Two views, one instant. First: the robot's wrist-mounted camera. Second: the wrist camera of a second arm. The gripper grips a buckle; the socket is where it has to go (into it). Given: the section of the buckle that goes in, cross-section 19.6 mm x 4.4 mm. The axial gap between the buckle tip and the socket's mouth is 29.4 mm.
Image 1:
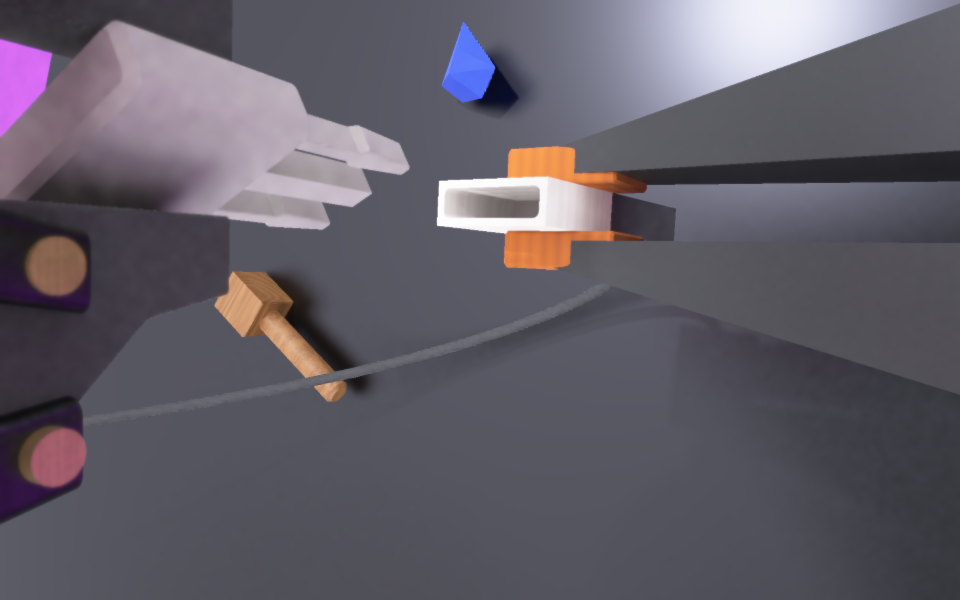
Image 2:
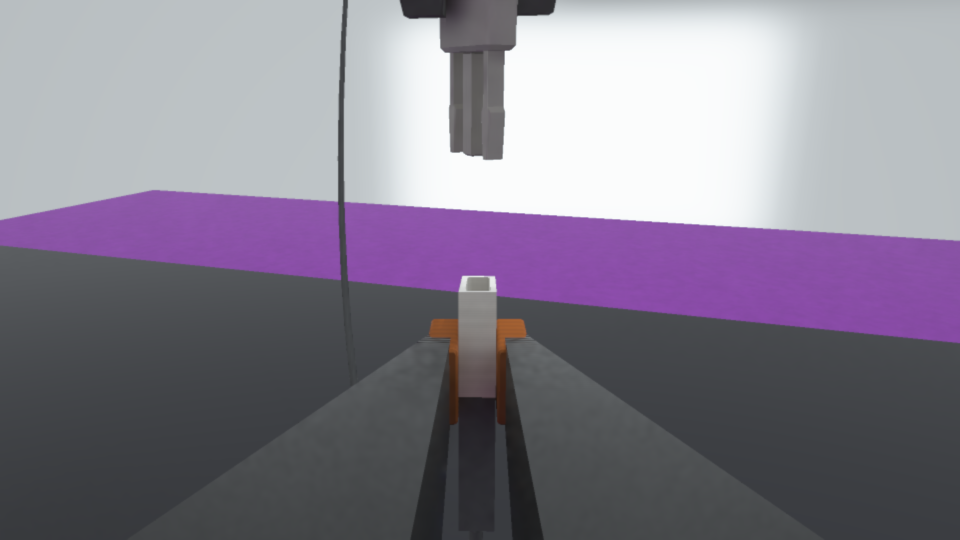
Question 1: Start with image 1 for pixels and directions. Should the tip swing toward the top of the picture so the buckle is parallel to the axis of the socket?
yes
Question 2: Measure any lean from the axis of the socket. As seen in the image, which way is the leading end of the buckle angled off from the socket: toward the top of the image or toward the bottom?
bottom
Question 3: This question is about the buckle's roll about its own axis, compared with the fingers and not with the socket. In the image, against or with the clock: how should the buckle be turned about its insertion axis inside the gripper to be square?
with the clock
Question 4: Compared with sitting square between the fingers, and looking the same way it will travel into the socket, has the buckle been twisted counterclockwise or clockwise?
counterclockwise
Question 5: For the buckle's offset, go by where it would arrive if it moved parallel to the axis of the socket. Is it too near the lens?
No
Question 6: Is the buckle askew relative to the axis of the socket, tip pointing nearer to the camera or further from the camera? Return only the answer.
further
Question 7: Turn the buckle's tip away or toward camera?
toward
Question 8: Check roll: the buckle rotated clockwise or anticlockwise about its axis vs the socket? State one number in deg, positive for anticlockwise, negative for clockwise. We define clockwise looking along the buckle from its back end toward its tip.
30
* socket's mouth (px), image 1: (489, 202)
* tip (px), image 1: (358, 187)
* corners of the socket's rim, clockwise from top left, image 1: (444, 188), (540, 184), (538, 218), (443, 218)
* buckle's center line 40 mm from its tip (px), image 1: (99, 134)
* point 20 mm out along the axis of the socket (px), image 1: (412, 189)
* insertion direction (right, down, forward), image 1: [0.60, -0.01, 0.80]
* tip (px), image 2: (475, 155)
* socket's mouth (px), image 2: (478, 283)
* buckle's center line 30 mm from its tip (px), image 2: (476, 14)
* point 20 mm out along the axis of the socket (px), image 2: (478, 197)
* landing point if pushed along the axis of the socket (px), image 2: (474, 282)
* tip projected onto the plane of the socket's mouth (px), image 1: (481, 207)
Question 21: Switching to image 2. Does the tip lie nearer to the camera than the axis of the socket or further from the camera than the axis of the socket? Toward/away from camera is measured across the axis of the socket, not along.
further
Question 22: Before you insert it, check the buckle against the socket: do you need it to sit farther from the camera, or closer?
Closer
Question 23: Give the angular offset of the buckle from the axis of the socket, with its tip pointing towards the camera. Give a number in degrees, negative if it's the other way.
-9
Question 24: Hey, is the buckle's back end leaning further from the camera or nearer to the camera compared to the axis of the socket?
nearer
